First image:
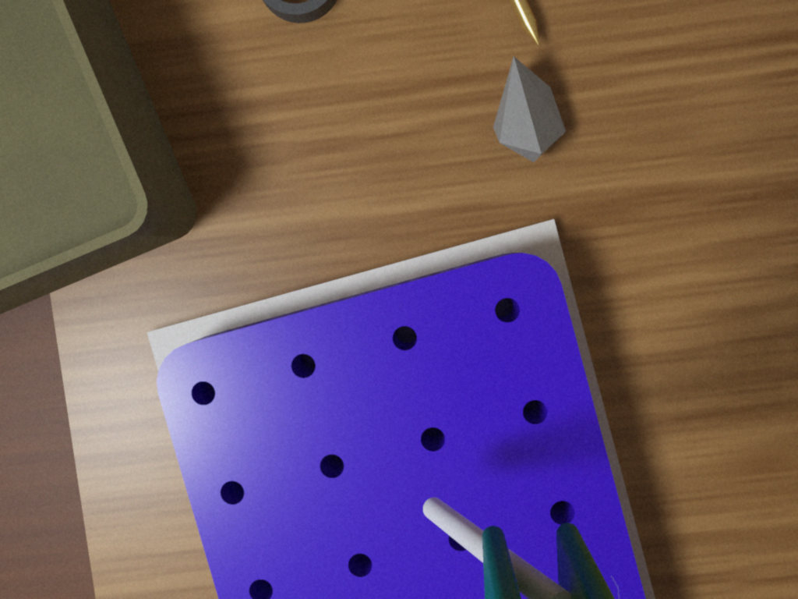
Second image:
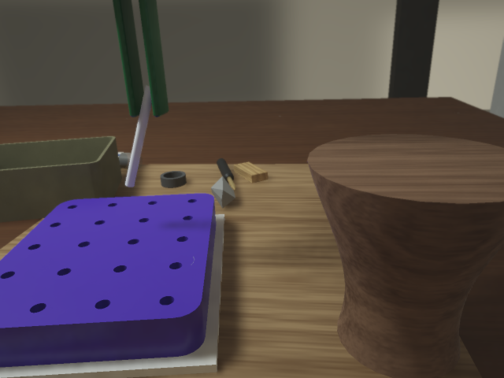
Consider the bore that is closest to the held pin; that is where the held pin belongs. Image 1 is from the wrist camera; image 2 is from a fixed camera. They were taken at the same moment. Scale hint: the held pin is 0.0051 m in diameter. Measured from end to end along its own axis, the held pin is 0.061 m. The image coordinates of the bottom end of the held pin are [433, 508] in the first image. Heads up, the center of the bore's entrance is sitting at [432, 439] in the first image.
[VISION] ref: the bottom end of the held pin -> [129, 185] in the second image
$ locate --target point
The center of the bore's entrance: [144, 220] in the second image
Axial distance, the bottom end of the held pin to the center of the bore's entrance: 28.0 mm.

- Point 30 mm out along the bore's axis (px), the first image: [433, 469]
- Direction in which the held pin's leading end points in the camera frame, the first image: [-0.31, -0.03, 0.95]
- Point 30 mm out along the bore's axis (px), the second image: [137, 176]
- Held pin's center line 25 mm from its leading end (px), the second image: [137, 146]
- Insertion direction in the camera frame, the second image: [0.04, 0.93, 0.37]
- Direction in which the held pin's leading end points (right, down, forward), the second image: [-0.31, 0.87, 0.39]
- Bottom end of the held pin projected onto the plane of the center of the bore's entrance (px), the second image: [136, 227]
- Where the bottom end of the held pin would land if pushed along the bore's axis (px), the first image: [432, 475]
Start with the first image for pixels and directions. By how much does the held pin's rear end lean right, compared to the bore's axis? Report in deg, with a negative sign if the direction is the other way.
20
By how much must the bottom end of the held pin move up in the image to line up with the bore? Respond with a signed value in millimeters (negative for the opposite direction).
10
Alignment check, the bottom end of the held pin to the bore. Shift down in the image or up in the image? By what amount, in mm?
10 mm up
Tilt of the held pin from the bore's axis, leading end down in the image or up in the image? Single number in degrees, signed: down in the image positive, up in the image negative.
2
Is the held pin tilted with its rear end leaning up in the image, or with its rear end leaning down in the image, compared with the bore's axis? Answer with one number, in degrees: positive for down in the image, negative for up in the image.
-2
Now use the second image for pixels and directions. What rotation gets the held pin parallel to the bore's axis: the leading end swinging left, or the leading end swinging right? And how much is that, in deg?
18 degrees right
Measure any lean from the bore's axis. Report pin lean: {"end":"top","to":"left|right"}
{"end":"top","to":"right"}
